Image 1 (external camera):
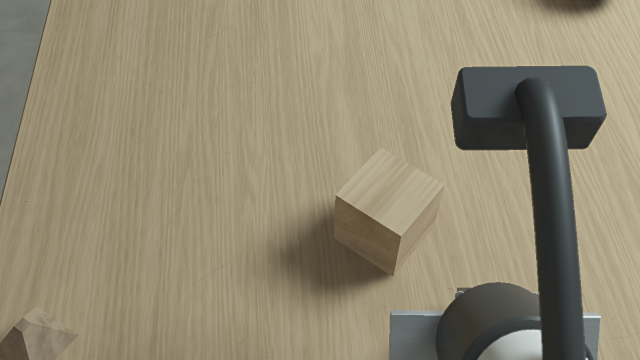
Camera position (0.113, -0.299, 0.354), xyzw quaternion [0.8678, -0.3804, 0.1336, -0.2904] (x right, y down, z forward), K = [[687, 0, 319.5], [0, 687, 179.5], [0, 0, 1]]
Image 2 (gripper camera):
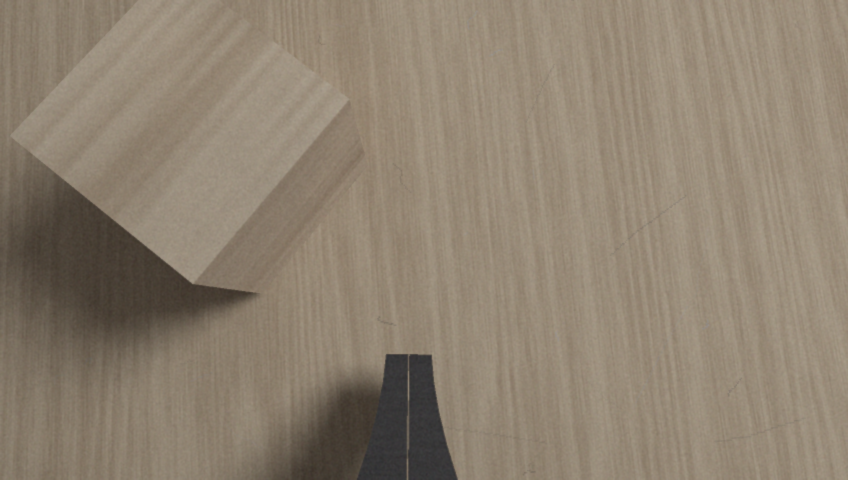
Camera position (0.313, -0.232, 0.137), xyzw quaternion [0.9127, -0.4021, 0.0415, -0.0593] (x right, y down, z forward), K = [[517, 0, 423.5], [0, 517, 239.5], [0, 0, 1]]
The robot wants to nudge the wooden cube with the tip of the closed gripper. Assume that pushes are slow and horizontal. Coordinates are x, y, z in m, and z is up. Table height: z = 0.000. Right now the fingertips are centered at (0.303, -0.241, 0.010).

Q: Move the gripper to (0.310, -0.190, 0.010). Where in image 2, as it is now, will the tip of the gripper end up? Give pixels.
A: (277, 209)

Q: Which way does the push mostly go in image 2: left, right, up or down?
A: up

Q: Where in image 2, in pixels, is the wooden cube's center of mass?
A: (224, 153)

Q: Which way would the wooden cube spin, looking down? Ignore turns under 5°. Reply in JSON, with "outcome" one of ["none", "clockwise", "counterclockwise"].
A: {"outcome": "none"}
